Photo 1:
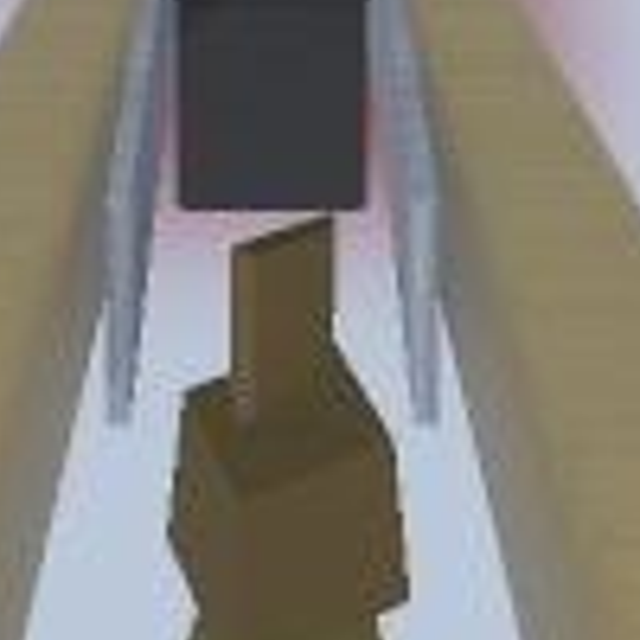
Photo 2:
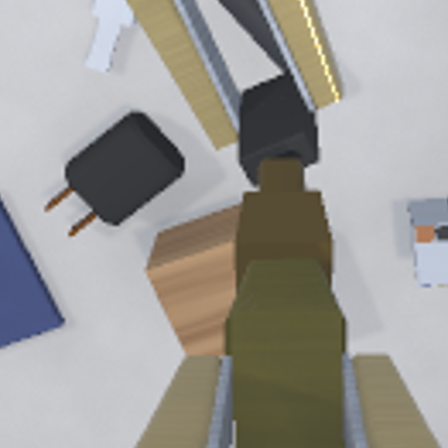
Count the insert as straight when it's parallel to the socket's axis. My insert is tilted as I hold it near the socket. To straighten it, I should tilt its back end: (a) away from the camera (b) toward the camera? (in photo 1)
b

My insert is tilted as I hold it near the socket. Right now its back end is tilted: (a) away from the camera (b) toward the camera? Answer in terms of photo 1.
a

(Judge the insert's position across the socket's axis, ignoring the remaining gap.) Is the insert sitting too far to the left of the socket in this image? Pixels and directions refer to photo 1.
No

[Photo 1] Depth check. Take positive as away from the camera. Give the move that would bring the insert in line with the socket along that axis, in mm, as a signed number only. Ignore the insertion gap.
+1

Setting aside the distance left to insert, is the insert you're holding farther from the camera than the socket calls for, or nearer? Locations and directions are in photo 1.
Nearer

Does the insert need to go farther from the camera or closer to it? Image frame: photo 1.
Farther from the camera, by 1 mm.
